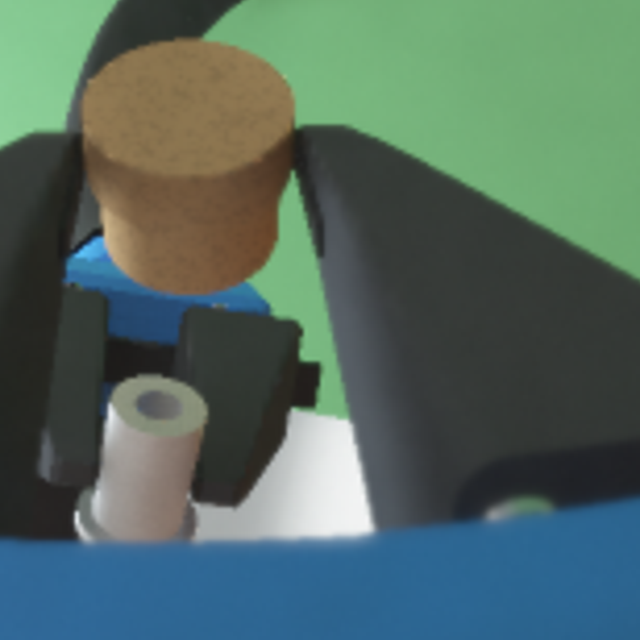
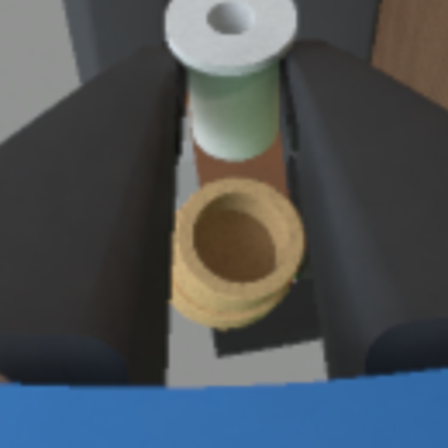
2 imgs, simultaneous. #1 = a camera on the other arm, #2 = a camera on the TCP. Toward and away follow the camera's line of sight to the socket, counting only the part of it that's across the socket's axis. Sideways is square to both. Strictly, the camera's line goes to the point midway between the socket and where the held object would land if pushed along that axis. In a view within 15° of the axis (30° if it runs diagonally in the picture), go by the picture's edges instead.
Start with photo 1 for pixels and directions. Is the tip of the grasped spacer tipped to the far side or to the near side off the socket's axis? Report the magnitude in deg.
far side, 16 deg

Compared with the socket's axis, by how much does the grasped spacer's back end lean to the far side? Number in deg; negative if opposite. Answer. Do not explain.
-16

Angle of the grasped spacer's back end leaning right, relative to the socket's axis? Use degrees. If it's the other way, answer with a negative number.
-11

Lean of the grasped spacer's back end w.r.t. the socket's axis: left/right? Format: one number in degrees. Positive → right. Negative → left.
-11

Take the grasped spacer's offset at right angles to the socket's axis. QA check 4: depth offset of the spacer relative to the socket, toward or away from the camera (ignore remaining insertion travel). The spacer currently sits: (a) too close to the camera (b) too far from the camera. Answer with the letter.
a

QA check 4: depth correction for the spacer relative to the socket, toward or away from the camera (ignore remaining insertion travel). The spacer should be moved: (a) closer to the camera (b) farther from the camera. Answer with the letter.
b

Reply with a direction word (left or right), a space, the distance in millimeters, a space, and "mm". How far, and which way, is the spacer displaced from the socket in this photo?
left 6 mm

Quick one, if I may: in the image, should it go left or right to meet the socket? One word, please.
right
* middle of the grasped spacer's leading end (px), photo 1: (159, 405)
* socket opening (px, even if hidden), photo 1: (191, 231)
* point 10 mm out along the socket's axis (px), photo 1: (192, 277)
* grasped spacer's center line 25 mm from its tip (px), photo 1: (136, 519)
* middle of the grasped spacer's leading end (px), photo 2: (235, 125)
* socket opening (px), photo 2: (240, 237)
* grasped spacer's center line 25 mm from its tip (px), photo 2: (230, 21)
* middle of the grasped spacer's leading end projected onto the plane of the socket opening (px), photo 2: (214, 174)
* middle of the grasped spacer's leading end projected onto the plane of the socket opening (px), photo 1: (151, 297)
